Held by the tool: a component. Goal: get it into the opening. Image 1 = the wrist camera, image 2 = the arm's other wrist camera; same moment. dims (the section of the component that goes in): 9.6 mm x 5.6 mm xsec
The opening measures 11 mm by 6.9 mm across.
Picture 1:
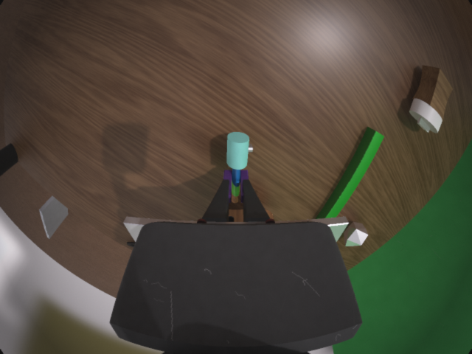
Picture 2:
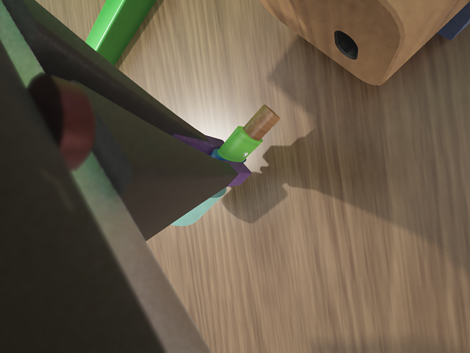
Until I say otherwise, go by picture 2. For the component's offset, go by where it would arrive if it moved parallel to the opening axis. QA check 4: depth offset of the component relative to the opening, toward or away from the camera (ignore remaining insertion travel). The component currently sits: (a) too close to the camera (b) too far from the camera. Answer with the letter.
b
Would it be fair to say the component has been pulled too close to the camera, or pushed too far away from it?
pushed
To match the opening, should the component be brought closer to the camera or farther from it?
Closer
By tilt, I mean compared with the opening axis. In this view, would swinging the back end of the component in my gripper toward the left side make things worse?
Yes
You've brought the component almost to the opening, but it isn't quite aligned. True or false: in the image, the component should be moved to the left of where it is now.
False
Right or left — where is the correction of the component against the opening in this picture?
Right
